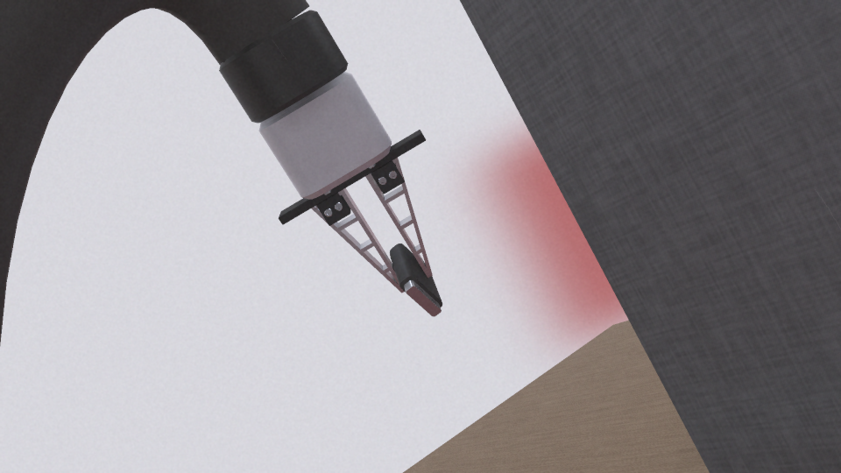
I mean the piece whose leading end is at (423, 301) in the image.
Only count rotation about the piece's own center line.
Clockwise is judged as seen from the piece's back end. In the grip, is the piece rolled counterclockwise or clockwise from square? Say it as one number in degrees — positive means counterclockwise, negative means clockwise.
-11.1
